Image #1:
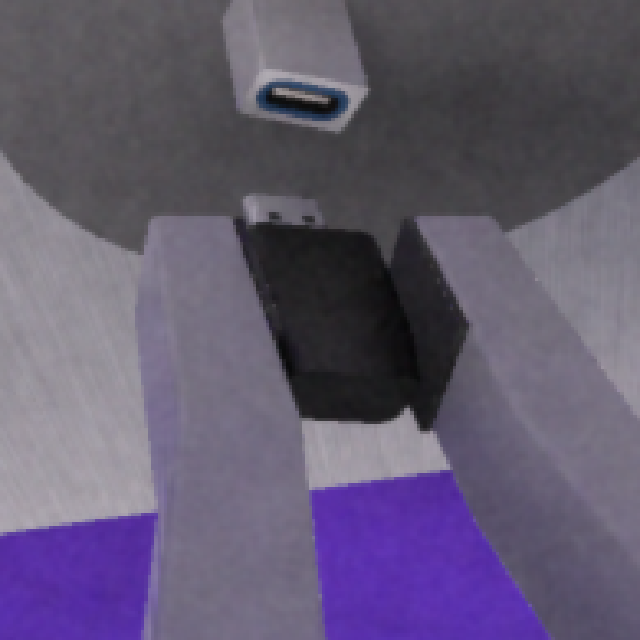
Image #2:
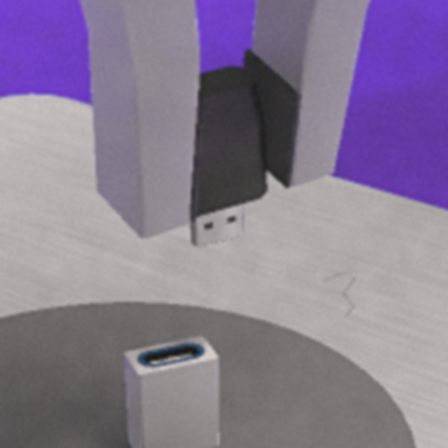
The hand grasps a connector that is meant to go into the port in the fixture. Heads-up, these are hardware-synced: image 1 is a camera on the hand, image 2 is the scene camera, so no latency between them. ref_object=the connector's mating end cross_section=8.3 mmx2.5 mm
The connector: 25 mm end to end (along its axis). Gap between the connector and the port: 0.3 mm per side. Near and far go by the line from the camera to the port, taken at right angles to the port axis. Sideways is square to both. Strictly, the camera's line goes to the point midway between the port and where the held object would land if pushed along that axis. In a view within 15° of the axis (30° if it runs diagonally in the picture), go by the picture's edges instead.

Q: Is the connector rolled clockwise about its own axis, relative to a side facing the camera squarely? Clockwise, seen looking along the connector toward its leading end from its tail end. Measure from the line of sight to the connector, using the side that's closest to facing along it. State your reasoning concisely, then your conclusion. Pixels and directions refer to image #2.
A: Across its leading end, its midline runs from (192, 245) to (243, 230)
Square to the camera, that would run from (190, 240) to (245, 235)
So it's rolled about 22° anticlockwise
Answer: no
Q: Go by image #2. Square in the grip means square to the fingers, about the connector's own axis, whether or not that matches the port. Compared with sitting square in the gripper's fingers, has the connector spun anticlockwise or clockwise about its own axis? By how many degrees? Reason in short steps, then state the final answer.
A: Across its leading end, its midline runs from (192, 245) to (243, 230)
Square in the fingers, that would run from (194, 247) to (241, 228)
So it's rolled about 10° clockwise
Answer: 10 degrees clockwise
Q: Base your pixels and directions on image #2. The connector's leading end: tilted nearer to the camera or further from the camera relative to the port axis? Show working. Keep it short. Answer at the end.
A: If it were straight, the connector would be seen about 62° from end-on
It's seen about 58° from end-on
Its tail end leans 62 - 58 = 4° nearer to the camera, so its leading end points further from the camera
Answer: further
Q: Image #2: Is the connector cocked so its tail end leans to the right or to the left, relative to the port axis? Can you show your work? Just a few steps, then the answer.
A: Leading end at (218, 238)
20 mm back along its center line: (209, 117)
If it were straight, that would be at (216, 111)
The difference has a component of 7.6 px to the left
At about 7.12 px/mm, that's 7.6 / 7.12 = 1.1 mm
Its tail end leans asin(1.1 / 20) = 3° that way, so its leading end points to the right
Answer: left
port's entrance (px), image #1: (302, 100)
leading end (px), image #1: (279, 203)
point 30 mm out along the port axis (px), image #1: (347, 304)
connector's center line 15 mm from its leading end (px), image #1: (316, 313)
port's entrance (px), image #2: (171, 355)
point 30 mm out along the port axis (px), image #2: (166, 176)
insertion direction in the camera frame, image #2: [0.01, 0.85, 0.52]
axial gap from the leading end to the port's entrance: 19.9 mm
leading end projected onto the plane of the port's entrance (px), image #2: (219, 353)
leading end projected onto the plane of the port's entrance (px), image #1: (254, 74)
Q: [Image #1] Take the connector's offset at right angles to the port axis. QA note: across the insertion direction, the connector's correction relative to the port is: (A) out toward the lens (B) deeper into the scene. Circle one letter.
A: B
